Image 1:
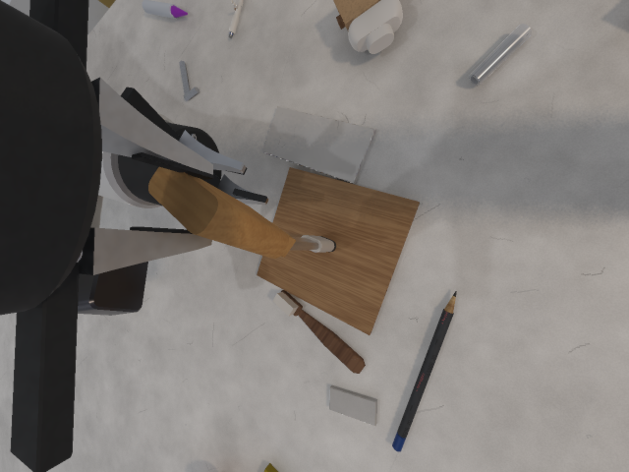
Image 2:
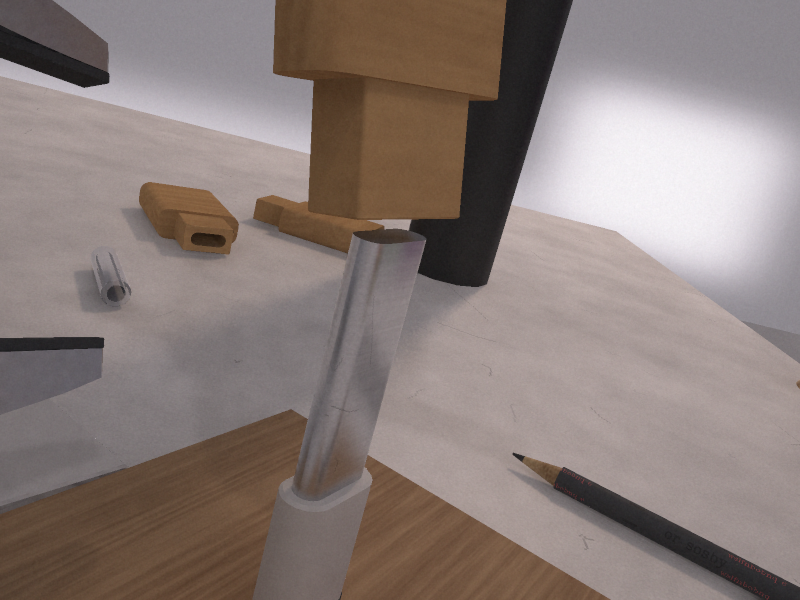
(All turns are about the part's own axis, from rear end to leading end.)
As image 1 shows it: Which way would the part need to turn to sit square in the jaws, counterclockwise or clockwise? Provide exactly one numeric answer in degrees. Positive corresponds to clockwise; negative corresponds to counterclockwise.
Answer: -32
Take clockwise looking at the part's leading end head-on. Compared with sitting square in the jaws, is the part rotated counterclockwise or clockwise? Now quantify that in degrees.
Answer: 32 degrees counterclockwise
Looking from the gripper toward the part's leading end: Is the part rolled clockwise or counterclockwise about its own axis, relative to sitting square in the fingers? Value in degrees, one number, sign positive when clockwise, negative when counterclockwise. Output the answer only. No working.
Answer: +32
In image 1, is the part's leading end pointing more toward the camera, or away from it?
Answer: Away
